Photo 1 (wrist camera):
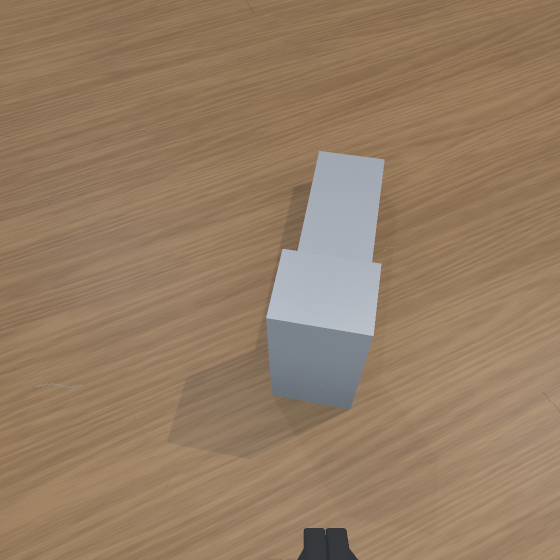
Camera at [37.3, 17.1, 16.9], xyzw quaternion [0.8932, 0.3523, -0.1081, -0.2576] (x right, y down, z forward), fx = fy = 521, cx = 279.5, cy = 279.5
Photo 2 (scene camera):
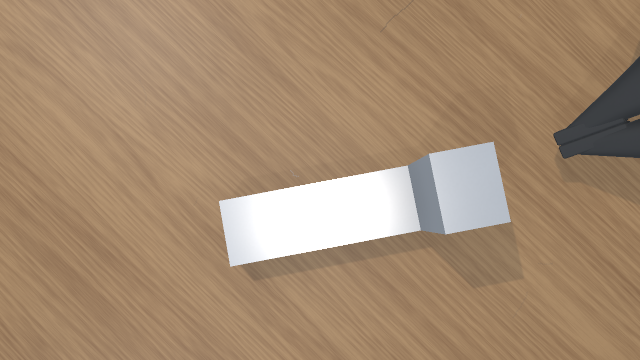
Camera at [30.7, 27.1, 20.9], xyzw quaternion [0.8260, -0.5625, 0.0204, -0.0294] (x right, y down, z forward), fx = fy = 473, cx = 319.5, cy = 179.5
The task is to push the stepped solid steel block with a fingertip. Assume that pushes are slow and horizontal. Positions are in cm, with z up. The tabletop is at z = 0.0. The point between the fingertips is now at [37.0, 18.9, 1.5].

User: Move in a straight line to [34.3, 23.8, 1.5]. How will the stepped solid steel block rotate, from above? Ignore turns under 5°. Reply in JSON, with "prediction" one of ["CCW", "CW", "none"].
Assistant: {"prediction": "CCW"}

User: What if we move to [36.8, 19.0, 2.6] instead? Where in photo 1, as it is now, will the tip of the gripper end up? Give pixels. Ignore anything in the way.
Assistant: [324, 524]

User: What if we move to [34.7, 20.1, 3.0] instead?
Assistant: [291, 433]
